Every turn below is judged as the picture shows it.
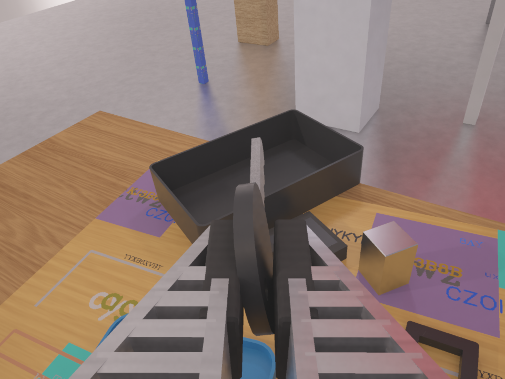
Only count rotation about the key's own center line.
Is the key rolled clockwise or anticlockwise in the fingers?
anticlockwise
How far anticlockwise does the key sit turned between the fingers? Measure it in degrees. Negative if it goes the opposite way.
10
